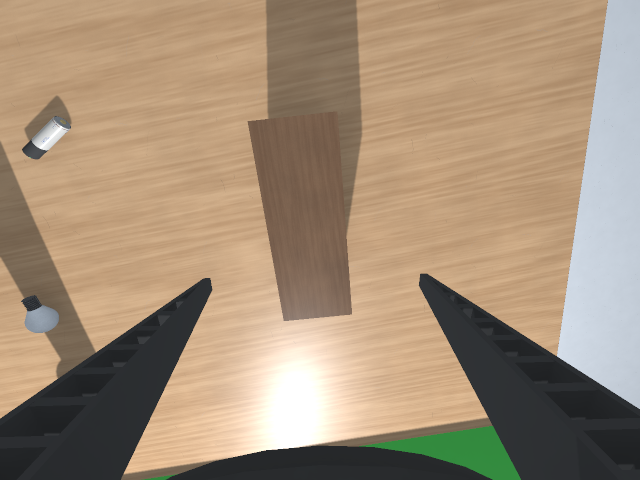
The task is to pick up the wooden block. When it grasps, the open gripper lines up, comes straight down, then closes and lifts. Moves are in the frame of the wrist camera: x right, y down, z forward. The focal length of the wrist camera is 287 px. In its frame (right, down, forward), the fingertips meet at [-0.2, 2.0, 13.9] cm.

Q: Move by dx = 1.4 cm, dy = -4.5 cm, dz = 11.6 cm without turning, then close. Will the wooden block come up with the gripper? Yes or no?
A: No

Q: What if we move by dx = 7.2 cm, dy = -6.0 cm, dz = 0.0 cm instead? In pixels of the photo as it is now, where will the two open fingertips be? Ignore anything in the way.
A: [361, 160] and [567, 157]

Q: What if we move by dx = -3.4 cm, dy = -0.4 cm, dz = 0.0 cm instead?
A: [140, 276] and [349, 271]

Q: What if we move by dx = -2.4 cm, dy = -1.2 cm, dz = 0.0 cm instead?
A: [161, 258] and [370, 254]

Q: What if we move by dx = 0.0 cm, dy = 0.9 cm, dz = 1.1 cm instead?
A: [219, 298] and [412, 293]

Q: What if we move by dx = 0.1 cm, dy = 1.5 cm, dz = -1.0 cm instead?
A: [206, 321] and [429, 316]

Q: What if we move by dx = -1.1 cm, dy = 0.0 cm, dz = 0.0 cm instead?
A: [189, 284] and [397, 279]

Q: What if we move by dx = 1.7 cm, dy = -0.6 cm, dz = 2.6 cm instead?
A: [258, 267] and [434, 263]

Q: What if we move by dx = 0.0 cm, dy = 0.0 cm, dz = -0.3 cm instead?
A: [209, 285] and [421, 280]
